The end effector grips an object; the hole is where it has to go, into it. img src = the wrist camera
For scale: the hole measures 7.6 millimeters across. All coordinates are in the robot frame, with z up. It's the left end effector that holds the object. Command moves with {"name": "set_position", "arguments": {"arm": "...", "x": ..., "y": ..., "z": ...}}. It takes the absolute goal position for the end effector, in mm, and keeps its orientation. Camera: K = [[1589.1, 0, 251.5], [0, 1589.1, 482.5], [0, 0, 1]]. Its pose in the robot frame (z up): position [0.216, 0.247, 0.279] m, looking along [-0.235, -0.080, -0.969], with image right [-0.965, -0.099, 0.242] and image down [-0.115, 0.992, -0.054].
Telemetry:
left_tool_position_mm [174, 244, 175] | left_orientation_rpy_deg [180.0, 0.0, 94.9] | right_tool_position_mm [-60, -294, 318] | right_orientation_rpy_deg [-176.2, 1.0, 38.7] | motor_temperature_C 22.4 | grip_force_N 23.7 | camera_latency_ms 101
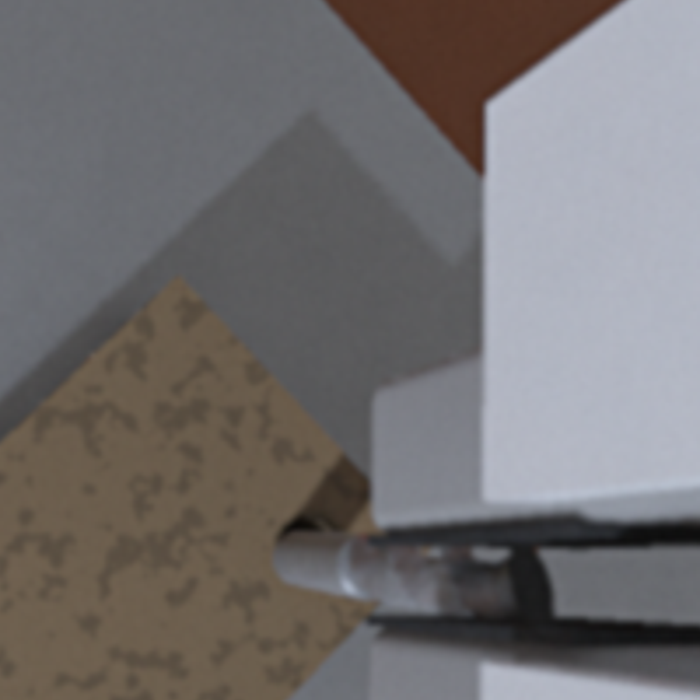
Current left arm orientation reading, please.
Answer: [180.0, 0.0, 94.9]
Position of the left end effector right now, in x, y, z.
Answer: [174, 244, 175]
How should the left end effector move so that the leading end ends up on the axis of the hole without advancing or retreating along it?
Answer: {"name": "set_position", "arguments": {"arm": "left", "x": 172, "y": 242, "z": 175}}
